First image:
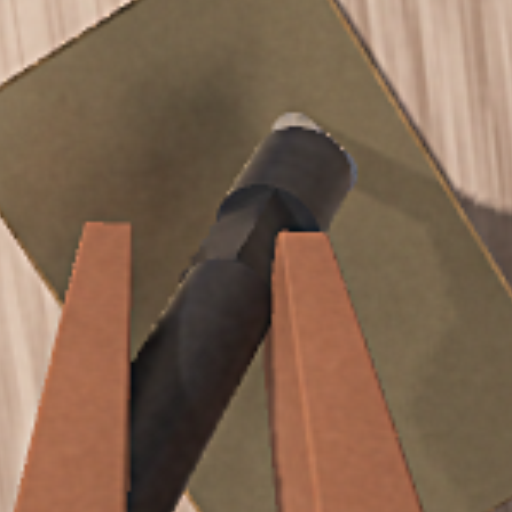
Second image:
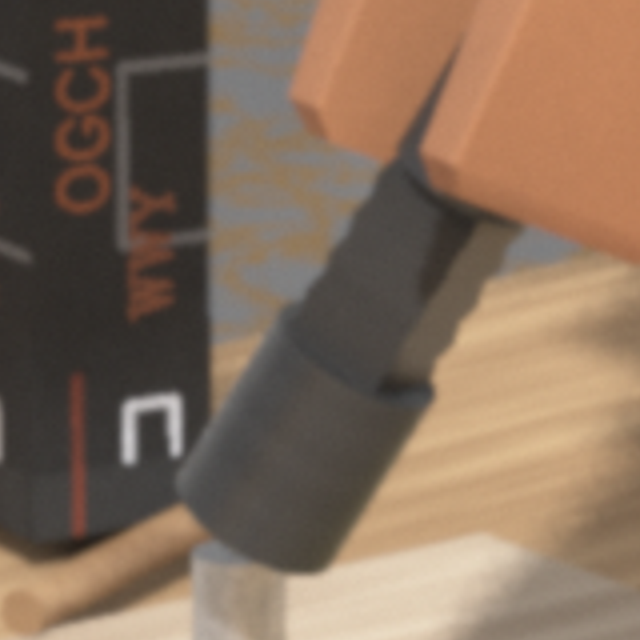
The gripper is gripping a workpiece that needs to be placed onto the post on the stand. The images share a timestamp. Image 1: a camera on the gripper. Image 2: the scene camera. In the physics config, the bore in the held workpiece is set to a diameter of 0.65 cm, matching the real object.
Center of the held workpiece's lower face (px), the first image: (302, 169)
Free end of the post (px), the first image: (330, 173)
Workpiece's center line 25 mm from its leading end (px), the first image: (234, 289)
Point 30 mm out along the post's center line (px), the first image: (374, 219)
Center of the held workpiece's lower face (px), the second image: (253, 524)
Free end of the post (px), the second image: (239, 551)
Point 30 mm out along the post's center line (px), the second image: (237, 97)
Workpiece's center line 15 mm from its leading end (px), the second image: (369, 336)
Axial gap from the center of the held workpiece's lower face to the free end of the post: 2.9 mm
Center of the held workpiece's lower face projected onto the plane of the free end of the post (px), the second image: (253, 567)
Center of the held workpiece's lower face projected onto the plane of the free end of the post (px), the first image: (299, 166)
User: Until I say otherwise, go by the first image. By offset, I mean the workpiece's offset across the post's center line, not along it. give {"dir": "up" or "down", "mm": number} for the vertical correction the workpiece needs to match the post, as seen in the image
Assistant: {"dir": "down", "mm": 0.8}
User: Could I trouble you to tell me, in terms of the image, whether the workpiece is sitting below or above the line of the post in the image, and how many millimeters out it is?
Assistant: Above, 0.8 mm
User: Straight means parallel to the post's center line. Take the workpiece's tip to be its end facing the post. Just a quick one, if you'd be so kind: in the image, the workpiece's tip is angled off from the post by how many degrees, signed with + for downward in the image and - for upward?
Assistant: -21°
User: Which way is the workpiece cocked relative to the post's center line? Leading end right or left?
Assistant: Right
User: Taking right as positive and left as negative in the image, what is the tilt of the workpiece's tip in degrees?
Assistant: 21°
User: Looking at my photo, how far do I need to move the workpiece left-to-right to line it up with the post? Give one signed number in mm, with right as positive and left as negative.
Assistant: +3.6 mm
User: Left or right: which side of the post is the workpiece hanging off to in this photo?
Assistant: left
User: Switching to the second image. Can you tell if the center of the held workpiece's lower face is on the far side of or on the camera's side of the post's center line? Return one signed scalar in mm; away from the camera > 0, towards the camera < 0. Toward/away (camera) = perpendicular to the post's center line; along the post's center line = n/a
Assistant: -3.5
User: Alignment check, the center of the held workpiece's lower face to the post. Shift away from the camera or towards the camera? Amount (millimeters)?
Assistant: 3.5 mm away
